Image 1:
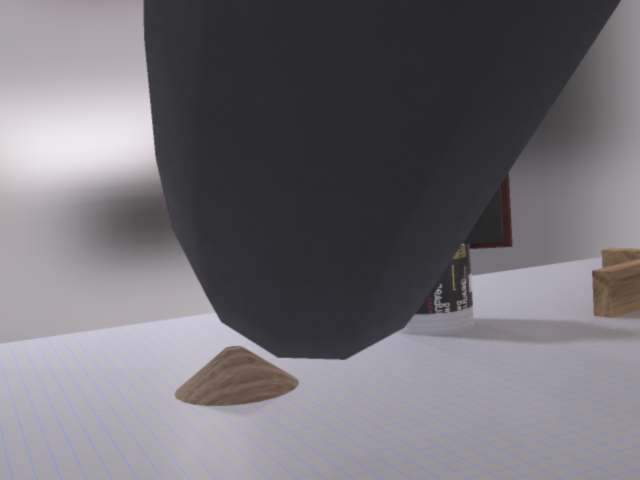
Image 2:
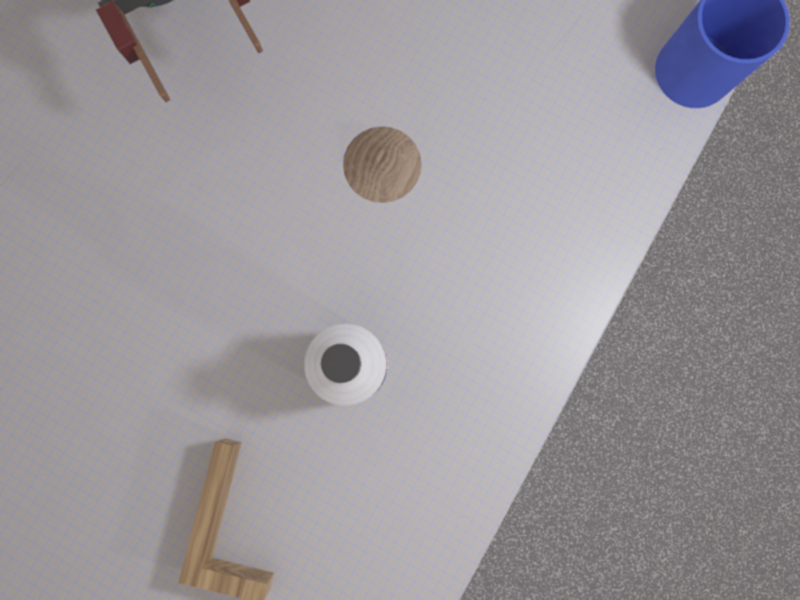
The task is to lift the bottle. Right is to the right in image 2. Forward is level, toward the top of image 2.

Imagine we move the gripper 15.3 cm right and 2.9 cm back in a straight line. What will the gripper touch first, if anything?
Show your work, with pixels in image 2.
Path of the gripper's tip: [212, 73] to [410, 109]
Height above the table: 10.9 cm to 10.9 cm
Nothing is in the way.
Answer: Nothing
